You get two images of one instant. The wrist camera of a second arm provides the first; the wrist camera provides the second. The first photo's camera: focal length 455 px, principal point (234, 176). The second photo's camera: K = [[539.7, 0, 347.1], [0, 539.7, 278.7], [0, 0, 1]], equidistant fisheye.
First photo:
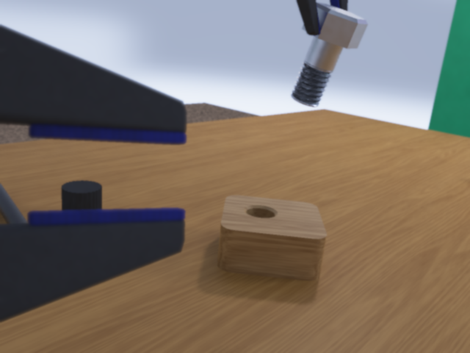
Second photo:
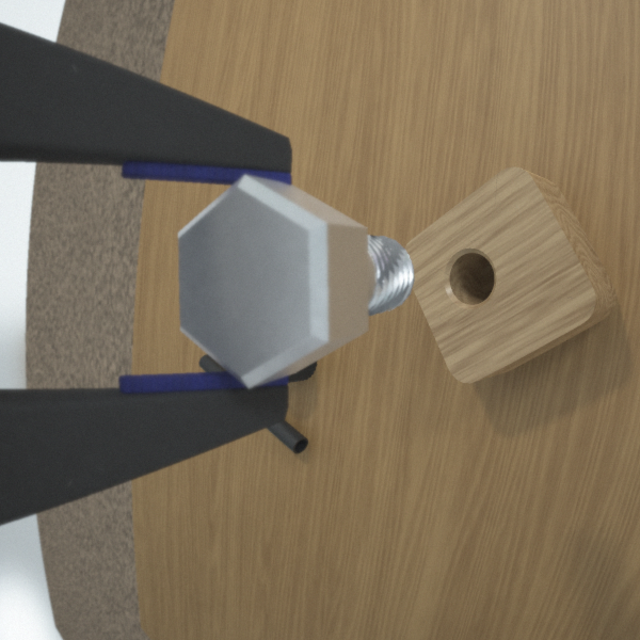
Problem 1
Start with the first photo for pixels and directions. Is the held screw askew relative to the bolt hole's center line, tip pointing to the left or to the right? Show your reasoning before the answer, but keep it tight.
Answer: Tip at (304, 101)
50 mm back along its center line: (335, 24)
If it were straight, that would be at (315, 19)
The difference has a component of 19.9 px to the right
At about 1.67 px/mm, that's 19.9 / 1.67 = 11.9 mm
Its tail end leans asin(11.9 / 50) = 14° that way, so its tip points to the left
Answer: left
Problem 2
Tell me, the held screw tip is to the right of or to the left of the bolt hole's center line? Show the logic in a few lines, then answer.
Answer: Tip at (304, 101), bolt hole at (260, 211)
Gap along the axis ≈ 83.0 mm
Pushed straight in, it lands at (287, 219)
Its miss has a component of 28.0 px to the right
Scale that way ≈ 1.41 px/mm
Offset = 28.0 / 1.41 = 19.9 mm
Answer: right
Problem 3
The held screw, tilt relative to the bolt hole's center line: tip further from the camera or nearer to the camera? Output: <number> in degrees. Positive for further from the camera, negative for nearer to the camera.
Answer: 9
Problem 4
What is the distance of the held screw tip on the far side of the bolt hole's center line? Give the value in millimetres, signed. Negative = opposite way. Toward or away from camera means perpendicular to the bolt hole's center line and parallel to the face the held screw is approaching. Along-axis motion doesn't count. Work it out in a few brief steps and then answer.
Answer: The first photo: tip at (304, 101), bolt hole at (260, 211)
The second photo: tip at (379, 274), bolt hole at (469, 278)
Let g be the gap along the axis, d the offset away from the first photo's camera, and s the offset to the right in the first photo
s ≈ 19.8 mm
In the first photo it looks 73.9 mm out along the axis: 0.93 g + 0.36 d - 0.01 s = 73.9
In the second photo it looks -0.9 mm across the axis (down is positive): -0.9 d - 0.43 s = -0.9
Solving: g = 83.0 mm, d = -8.5 mm
Answer: -8.5
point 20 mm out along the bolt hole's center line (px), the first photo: (263, 185)
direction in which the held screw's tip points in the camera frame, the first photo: [-0.30, 0.84, 0.45]
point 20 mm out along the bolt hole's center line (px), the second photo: (442, 278)
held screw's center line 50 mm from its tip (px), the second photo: (266, 280)
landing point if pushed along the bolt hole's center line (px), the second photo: (517, 277)
